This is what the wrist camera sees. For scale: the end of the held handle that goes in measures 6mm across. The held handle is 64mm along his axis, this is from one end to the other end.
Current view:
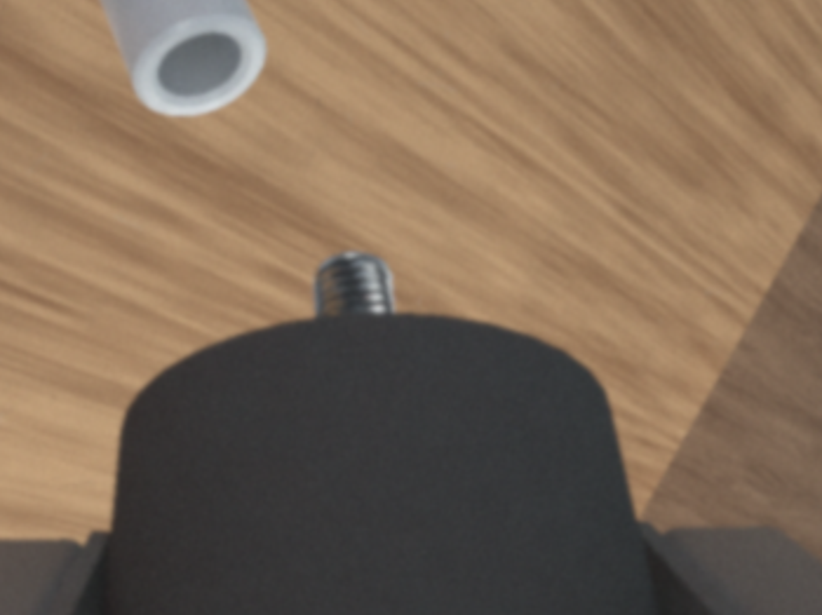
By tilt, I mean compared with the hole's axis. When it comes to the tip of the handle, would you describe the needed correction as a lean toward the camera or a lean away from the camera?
Toward
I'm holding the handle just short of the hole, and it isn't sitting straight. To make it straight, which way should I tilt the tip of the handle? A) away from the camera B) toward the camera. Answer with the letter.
B
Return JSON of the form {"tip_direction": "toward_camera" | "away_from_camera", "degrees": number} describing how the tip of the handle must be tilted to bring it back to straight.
{"tip_direction": "toward_camera", "degrees": 14.4}
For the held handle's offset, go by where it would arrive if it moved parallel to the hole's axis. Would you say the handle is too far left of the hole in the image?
No
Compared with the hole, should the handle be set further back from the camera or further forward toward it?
Further forward
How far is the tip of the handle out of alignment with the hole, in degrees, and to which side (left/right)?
17.2 degrees, right
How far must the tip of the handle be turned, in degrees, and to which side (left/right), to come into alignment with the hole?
17.2 degrees, left
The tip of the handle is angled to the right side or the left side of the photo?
It is angled to the right side.
